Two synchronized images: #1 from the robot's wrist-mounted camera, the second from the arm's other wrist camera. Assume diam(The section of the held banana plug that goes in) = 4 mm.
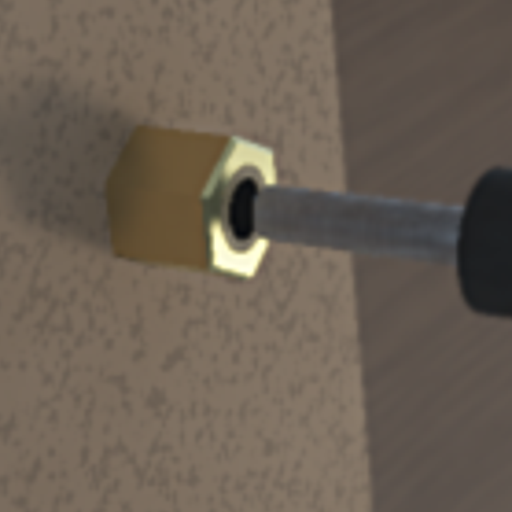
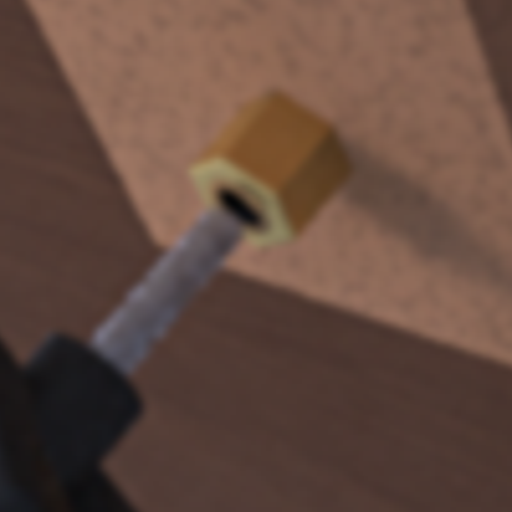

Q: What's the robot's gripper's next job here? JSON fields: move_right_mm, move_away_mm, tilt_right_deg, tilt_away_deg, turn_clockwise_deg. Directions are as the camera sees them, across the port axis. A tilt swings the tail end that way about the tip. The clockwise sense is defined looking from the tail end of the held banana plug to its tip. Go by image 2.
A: {"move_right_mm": 0.0, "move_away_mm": 0.0, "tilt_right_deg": 0, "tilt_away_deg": 0, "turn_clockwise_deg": 0}
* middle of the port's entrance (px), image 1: [244, 209]
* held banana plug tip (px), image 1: [260, 211]
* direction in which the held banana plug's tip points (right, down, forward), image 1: [-0.88, -0.13, 0.46]
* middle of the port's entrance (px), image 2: [239, 207]
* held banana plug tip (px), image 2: [229, 218]
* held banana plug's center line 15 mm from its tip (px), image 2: [118, 349]
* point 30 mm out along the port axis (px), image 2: [12, 470]
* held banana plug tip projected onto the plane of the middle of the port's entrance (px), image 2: [239, 207]
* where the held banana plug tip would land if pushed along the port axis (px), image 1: [244, 209]
